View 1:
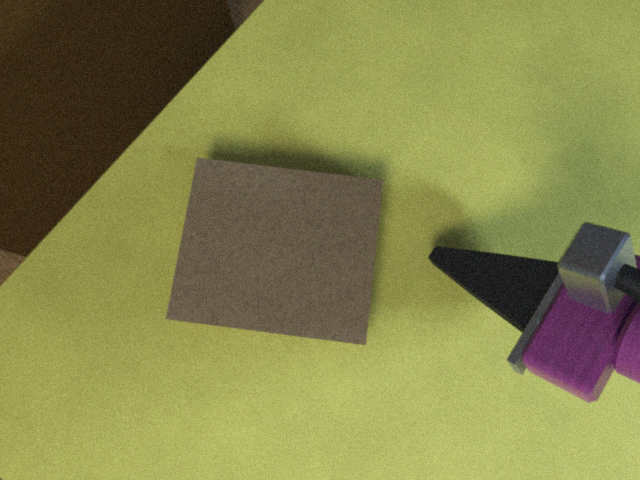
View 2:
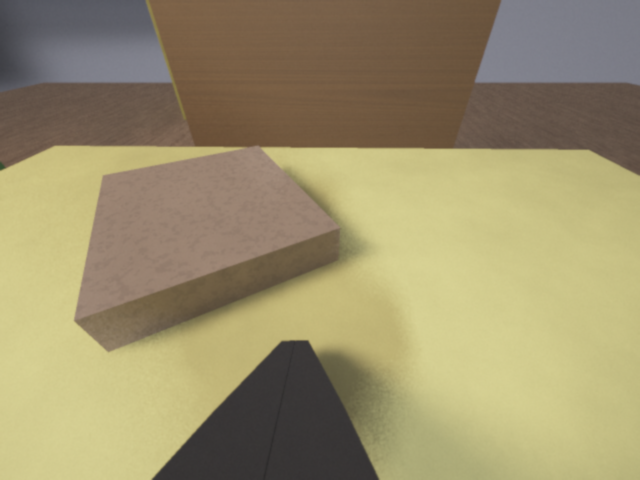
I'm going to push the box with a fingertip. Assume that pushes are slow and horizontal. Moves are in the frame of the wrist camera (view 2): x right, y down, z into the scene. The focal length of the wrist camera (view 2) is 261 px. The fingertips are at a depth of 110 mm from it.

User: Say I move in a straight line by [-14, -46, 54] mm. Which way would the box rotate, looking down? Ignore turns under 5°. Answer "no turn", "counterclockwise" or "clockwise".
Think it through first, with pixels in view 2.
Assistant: The push goes from [295, 350] to [280, 241].
In view 2, it goes mostly up.
The center of mass is at [209, 213].
The push's line passes right of the center of mass.
Pushing up, right of the center of mass, turns it counterclockwise.
Answer: counterclockwise
